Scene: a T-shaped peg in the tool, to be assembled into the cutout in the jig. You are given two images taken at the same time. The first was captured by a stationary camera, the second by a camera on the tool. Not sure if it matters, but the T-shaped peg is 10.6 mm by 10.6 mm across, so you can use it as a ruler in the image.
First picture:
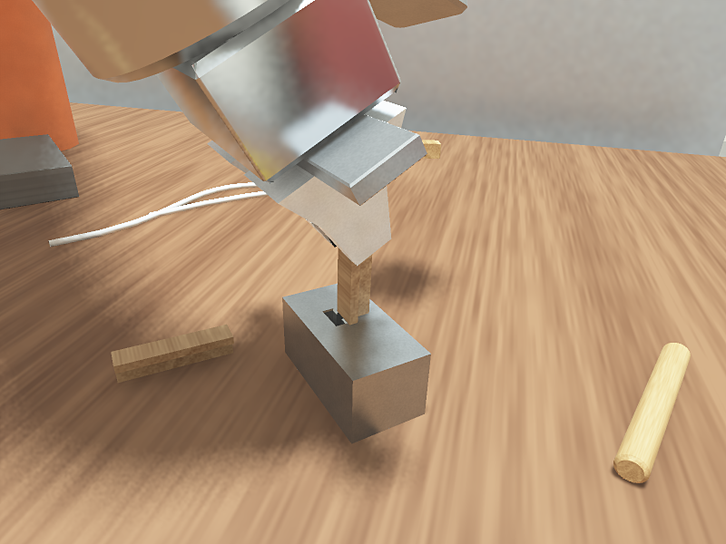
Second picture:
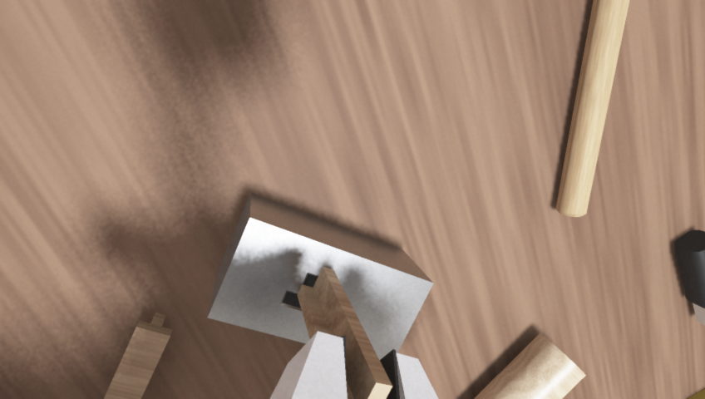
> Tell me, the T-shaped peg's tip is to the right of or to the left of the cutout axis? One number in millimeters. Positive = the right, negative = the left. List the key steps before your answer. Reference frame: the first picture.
Tip at (355, 314), cutout at (342, 314)
Gap along the axis ≈ 0.5 mm
Pushed straight in, it lands at (355, 315)
Its miss has a component of 12.3 px to the right
Scale that way ≈ 2.55 px/mm
Offset = 12.3 / 2.55 = 4.8 mm
=> 4.8
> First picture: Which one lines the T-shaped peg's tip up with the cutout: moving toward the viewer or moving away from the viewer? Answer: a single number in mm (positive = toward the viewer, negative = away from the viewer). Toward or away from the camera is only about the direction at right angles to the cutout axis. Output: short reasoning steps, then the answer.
The first picture: tip at (355, 314), cutout at (342, 314)
The second picture: tip at (321, 283), cutout at (307, 292)
Let g be the gap along the axis, d the offset away from the first picture's camera, and s the offset to the right in the first picture
s ≈ 4.8 mm
In the first picture it looks 0.3 mm out along the axis: 0.84 g + 0.54 d - 0.01 s = 0.3
In the second picture it looks -1.3 mm out along the axis: 0.49 g - 0.79 d - 0.36 s = -1.3
Solving: g = 0.5 mm, d = -0.2 mm
=> -0.2
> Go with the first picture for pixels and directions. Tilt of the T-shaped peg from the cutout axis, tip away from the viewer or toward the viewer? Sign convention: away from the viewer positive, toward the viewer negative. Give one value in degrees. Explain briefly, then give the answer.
If it were straight, the T-shaped peg would be seen about 58° from end-on
It's seen about 55° from end-on
Its back end leans 58 - 55 = 3° toward the viewer, so its tip points away from the viewer
=> 3
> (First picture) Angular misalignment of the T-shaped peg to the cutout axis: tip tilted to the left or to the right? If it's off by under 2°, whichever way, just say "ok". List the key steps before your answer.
Tip at (355, 314)
20 mm back along its center line: (356, 270)
If it were straight, that would be at (356, 268)
The difference has a component of 0.8 px to the right
At about 2.68 px/mm, that's 0.8 / 2.68 = 0.3 mm
Its back end leans asin(0.3 / 20) = 1° that way, so its tip points to the left
=> ok
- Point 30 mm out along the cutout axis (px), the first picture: (343, 245)
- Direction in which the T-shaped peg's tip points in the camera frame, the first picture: [-0.04, 0.86, 0.51]
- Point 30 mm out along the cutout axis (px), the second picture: (324, 358)
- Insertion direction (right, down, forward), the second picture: [-0.23, -0.26, 0.94]
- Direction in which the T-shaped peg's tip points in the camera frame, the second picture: [-0.27, -0.29, 0.92]
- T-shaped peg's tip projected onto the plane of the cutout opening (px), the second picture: (320, 283)
